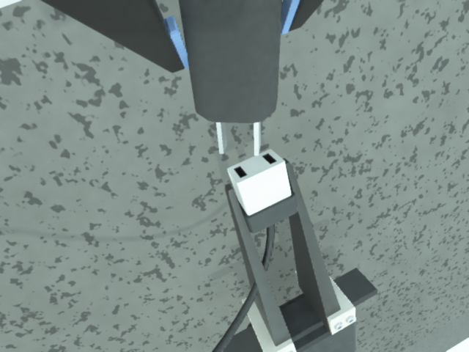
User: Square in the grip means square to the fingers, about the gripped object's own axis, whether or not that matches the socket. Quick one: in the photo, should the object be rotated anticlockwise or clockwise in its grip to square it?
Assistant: It should be rotated anticlockwise in its grip.

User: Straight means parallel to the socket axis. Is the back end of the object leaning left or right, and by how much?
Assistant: Right, 13°

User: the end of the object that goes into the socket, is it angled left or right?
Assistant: left

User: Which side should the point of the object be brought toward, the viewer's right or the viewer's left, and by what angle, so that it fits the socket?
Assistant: The viewer's right, 13°

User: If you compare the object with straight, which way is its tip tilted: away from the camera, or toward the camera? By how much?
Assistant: Away from the camera, 3 degrees

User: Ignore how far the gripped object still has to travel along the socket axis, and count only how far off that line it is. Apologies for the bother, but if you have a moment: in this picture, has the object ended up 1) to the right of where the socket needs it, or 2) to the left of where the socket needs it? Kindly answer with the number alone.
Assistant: 2

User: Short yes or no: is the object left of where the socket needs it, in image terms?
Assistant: Yes

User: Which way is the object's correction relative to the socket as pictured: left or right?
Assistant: Right

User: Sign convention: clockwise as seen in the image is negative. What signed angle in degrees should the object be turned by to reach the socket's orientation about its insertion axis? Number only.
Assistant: 31

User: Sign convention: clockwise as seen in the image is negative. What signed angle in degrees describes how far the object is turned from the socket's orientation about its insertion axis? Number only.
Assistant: -31

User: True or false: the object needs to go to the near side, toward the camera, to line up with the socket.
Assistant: False
